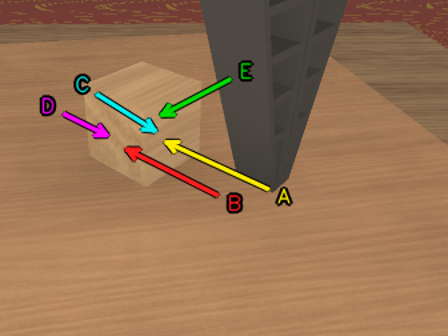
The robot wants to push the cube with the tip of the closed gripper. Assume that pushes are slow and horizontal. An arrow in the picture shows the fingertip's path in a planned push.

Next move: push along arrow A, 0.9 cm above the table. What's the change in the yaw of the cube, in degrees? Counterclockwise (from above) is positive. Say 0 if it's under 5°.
0

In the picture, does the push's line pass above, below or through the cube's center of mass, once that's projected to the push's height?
Through it

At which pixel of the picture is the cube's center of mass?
(143, 120)

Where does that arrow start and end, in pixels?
From (267, 189) to (166, 142)
